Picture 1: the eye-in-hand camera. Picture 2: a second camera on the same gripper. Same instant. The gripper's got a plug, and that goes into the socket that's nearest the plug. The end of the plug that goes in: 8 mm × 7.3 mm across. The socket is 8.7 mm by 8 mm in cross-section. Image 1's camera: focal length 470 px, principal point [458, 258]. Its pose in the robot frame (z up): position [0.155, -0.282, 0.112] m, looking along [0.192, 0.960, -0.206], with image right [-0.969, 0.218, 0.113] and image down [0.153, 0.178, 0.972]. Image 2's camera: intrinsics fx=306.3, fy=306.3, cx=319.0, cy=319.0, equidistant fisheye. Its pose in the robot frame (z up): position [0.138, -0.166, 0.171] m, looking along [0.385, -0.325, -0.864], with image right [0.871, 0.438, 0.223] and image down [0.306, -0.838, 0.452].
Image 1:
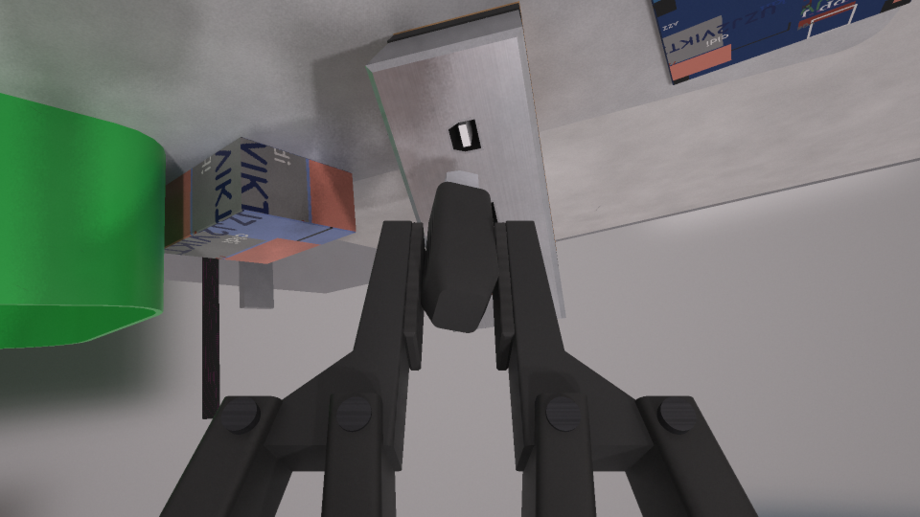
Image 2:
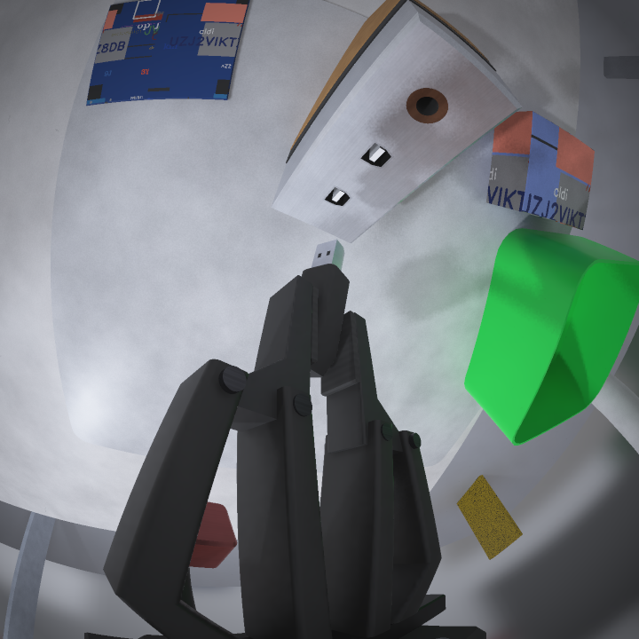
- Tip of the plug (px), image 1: [458, 185]
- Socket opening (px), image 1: [464, 136]
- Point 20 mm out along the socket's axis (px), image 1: [459, 165]
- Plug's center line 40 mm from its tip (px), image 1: [458, 292]
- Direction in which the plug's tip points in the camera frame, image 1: [0.00, -0.58, 0.81]
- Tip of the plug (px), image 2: [332, 248]
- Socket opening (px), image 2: [338, 197]
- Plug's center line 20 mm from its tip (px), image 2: [321, 296]
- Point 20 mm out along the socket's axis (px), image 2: [331, 235]
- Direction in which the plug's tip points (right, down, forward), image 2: [0.19, -0.88, 0.44]
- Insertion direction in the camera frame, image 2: [0.15, -0.91, 0.39]
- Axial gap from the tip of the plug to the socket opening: 27.1 mm
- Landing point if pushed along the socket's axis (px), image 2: [341, 194]
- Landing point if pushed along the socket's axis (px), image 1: [465, 144]

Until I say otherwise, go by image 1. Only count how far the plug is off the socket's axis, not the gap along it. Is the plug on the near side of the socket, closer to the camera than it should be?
No

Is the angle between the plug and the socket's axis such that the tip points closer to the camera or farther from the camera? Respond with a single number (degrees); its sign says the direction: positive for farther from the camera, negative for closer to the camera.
0

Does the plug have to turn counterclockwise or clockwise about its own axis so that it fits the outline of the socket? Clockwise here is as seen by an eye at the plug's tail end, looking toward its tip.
Counterclockwise

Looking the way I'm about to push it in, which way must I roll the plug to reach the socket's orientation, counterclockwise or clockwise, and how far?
Counterclockwise, 28°.

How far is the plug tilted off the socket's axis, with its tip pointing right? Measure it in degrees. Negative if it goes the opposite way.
-4

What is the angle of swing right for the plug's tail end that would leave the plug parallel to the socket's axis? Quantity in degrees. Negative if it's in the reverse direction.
-4

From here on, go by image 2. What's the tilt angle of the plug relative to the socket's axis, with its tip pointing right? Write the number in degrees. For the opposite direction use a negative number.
3

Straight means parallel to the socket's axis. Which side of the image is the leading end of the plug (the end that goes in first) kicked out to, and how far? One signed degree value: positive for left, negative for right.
-3°
